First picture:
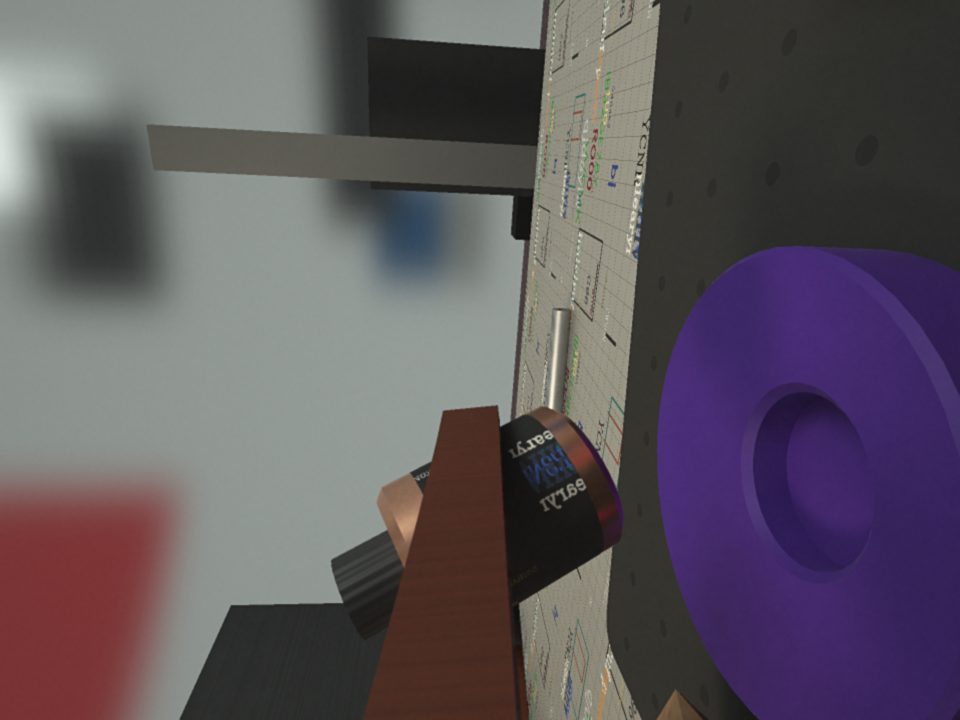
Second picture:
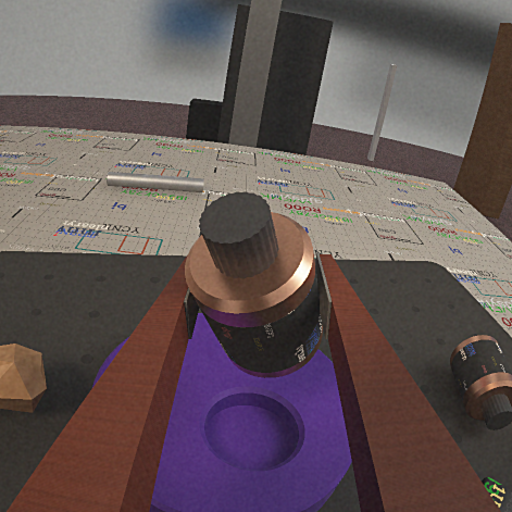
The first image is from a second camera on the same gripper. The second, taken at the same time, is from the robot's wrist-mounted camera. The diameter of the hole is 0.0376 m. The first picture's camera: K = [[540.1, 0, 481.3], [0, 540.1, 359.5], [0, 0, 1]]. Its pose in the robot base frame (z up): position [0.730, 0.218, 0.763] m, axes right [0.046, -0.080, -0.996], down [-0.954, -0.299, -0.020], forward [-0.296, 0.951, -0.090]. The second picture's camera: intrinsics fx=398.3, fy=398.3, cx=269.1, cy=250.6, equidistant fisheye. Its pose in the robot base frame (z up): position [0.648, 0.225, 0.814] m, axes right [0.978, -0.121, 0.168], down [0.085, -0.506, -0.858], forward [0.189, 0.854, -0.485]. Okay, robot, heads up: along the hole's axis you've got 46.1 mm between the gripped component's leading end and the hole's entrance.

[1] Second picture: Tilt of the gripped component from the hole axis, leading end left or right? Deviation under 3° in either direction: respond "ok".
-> right

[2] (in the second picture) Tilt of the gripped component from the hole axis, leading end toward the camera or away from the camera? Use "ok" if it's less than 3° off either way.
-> away

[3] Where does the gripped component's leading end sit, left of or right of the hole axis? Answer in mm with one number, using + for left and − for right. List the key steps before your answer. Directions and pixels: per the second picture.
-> Leading end at (273,334), hole at (252,425)
Gap along the axis ≈ 46.1 mm
Pushed straight in, it lands at (252,418)
Its miss has a component of 1.9 px left
Scale that way ≈ 2.55 px/mm
Offset = 1.9 / 2.55 = 0.7 mm
Answer: 0.7

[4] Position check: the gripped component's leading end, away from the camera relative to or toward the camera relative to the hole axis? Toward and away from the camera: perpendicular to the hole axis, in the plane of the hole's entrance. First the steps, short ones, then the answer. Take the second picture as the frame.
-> The second picture: leading end at (273,334), hole at (252,425)
The first picture: leading end at (581,469), hole at (795,479)
Let g be the gap along the axis, d the offset away from the second picture's camera, and s the offset to the right in the second picture
s ≈ -0.8 mm
In the second picture it looks 29.8 mm out along the axis: 0.59 g + 0.81 d = 29.8
In the first picture it looks 39.5 mm out along the axis: 0.82 g + 0.4 d - 0.41 s = 39.5
Solving: g = 46.3 mm, d = 3.1 mm
Answer: away

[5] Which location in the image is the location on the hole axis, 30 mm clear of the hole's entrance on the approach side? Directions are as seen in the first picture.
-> (660,479)

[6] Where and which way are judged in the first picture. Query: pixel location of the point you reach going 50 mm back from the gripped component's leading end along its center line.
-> (362,591)

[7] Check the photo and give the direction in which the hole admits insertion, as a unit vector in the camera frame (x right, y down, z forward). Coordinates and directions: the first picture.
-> [1.00, 0.02, 0.09]

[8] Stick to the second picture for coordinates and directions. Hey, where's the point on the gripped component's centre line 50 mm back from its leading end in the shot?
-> (236,225)

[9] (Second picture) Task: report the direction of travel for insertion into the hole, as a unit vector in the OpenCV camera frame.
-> [-0.17, 0.86, 0.48]

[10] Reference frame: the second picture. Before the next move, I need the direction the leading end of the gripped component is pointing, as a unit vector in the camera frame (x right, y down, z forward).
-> [0.17, 0.65, 0.74]

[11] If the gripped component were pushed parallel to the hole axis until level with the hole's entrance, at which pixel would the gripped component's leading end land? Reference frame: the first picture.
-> (786,470)

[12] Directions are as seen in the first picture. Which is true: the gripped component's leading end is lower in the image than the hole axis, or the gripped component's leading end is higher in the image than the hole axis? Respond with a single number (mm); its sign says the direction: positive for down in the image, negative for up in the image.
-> -1.9

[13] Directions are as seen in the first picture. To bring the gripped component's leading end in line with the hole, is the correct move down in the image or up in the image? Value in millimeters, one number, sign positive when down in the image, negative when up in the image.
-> 1.9
